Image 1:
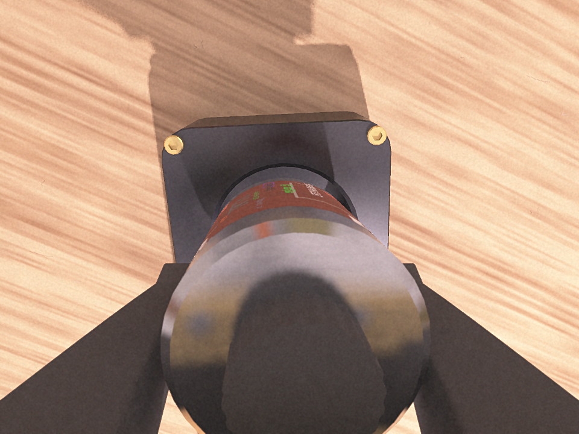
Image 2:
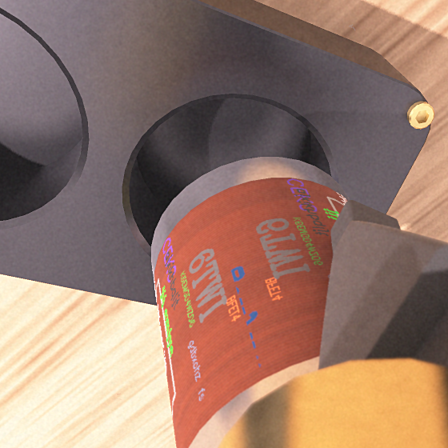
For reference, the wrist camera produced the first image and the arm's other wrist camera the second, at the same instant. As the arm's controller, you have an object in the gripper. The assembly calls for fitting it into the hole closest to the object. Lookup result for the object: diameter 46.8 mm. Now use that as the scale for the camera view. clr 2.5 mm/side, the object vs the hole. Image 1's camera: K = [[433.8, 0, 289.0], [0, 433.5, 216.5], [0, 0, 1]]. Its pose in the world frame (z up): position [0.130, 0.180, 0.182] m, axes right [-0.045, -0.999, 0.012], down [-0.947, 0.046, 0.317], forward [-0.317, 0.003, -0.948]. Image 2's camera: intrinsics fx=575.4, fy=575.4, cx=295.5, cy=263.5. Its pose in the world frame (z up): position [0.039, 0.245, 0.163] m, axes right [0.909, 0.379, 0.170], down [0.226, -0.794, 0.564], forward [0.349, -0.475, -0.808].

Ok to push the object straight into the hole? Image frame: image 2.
Not yet. Swing the object's rear end 5° left and 6° towards the camera, pivoting on its leading end. Shift the object 3.1 mm left. Then guide it straight in.

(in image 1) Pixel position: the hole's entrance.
[285, 236]

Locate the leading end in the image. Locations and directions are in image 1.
[283, 249]

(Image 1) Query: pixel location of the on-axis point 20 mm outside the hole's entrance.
[285, 258]

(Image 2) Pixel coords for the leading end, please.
[255, 243]

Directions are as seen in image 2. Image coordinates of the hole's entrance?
[234, 200]

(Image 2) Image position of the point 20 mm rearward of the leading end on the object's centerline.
[277, 303]

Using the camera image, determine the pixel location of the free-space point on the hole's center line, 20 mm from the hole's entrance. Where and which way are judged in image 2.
[241, 242]

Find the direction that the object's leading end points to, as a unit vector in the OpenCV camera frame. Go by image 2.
[-0.27, -0.62, 0.73]

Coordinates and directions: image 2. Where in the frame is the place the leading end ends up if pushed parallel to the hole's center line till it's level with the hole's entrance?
[246, 202]

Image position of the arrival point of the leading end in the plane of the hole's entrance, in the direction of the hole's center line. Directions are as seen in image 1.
[283, 228]
